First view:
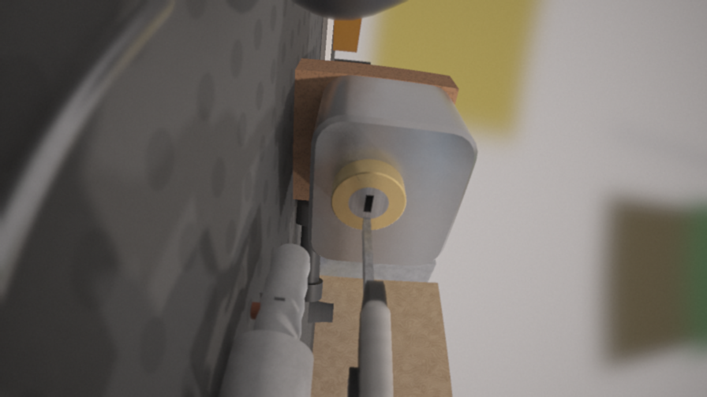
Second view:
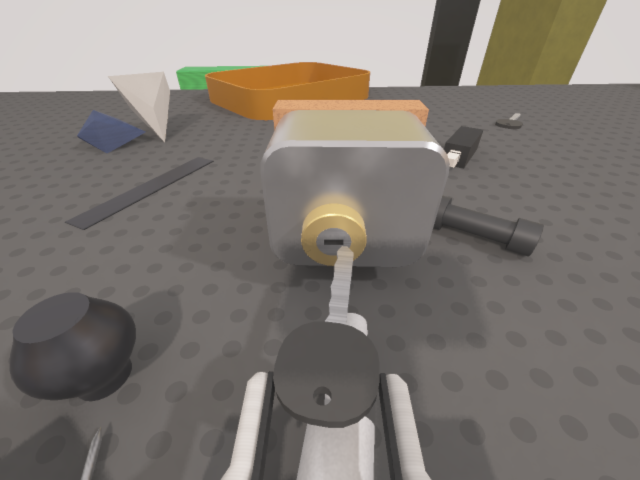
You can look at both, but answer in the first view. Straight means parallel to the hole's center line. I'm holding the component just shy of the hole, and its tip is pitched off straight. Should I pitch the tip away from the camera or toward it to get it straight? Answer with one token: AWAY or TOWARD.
TOWARD
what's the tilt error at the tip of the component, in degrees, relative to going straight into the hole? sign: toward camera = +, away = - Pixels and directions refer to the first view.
-7°
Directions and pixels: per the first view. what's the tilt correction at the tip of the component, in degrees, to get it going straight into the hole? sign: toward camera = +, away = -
+7°
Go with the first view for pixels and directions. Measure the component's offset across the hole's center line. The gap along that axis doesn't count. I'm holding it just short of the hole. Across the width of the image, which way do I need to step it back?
To the right.
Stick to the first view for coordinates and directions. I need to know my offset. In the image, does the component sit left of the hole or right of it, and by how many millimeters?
Left of it, 1 mm
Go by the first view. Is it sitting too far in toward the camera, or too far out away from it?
Too far out away from it
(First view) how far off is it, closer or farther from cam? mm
farther, 4 mm
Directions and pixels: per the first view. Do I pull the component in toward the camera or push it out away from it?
Pull it in toward the camera, 4 mm.
